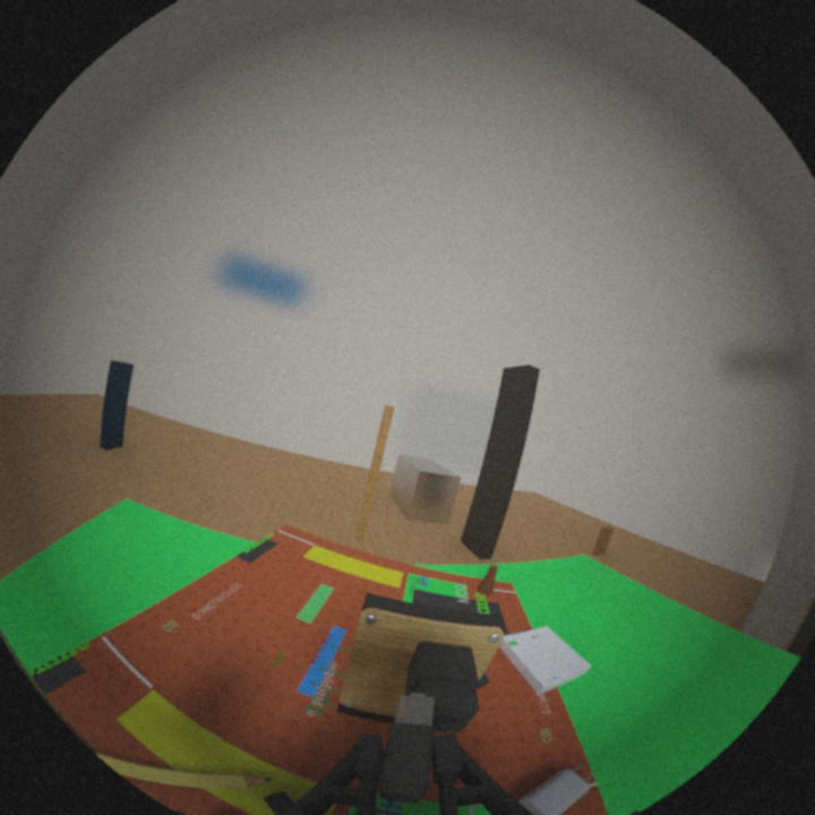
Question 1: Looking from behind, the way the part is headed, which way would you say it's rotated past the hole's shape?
Counterclockwise.

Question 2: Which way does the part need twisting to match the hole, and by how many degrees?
Clockwise, 13°

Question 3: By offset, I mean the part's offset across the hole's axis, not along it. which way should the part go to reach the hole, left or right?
right

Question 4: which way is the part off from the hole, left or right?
left

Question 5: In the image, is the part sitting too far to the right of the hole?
No

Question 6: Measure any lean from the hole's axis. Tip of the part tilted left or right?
Right

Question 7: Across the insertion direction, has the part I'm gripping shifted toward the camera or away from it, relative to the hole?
It has shifted toward the camera.

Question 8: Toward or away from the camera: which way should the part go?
Away from the camera
